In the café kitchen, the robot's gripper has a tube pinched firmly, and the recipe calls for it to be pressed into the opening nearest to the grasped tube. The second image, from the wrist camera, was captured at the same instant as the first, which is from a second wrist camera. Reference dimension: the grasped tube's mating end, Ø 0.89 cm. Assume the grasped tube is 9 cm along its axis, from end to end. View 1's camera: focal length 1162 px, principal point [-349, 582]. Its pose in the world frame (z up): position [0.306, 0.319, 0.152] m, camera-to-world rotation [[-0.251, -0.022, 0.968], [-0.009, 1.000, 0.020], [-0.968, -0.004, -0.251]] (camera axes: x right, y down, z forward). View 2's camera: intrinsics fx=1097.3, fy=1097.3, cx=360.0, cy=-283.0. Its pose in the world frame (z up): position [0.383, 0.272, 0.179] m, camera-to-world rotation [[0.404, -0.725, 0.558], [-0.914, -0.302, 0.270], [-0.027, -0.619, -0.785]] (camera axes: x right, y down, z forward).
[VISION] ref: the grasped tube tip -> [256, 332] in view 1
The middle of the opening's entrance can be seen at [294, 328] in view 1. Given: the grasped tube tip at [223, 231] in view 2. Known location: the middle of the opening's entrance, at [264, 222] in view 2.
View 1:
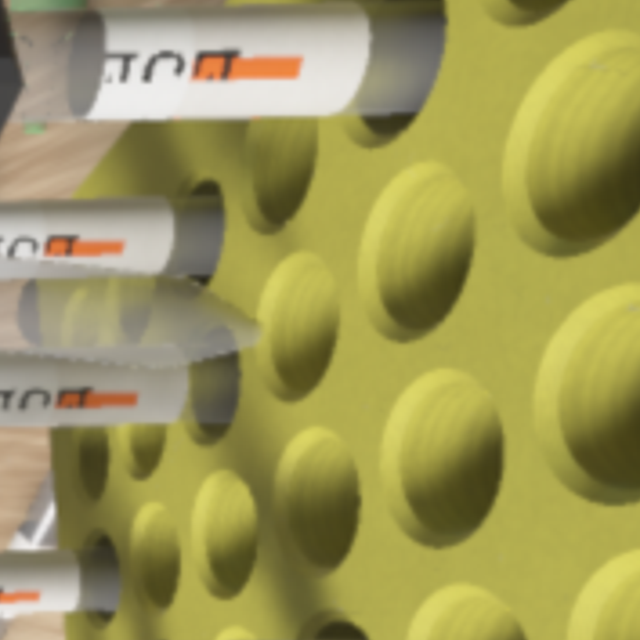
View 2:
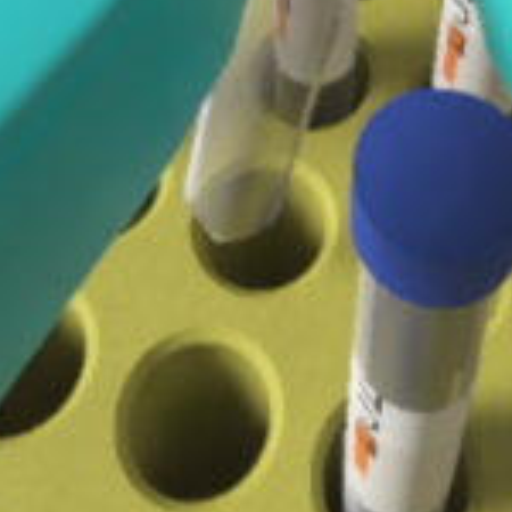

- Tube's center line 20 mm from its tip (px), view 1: [47, 308]
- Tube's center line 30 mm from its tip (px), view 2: [273, 44]
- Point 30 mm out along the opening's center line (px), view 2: [257, 45]
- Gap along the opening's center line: 6.8 mm
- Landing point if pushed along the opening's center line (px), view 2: [226, 265]
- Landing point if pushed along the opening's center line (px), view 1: [326, 331]
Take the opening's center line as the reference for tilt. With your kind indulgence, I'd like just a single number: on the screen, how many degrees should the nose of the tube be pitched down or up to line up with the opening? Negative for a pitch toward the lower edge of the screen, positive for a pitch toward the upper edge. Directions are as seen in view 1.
+8°
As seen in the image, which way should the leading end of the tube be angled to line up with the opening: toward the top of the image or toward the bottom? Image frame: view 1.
top
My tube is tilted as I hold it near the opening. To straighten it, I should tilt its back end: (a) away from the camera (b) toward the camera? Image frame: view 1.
b
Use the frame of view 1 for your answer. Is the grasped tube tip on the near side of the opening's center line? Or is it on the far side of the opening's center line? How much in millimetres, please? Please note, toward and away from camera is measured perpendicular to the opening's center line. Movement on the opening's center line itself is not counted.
Near side, 5.5 mm
